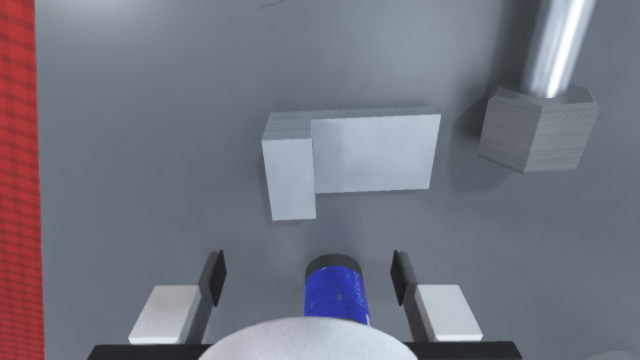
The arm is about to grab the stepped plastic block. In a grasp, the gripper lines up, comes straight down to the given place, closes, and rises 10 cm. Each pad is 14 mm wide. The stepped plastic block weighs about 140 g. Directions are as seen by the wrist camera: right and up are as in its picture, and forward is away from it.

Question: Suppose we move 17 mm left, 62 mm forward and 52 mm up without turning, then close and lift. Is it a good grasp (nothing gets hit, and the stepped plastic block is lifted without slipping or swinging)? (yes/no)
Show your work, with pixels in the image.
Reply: Open fingertips: (227, 152) and (342, 153)
Their height above the table: 30 mm
Way in: clear.
The fingers overlap it by 17 mm from their tips.
Width at the pads: 28 mm
Once gripped, the pads press on it head-on.
Weight: about 140 g
Center of mass: (335, 157), 31 mm horizontally from the middle of where it's gripped
The pads can hold that.
Answer: yes

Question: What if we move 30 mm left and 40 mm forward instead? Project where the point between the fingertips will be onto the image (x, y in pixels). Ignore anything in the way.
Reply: (257, 243)

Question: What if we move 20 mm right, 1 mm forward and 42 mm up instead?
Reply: (354, 163)
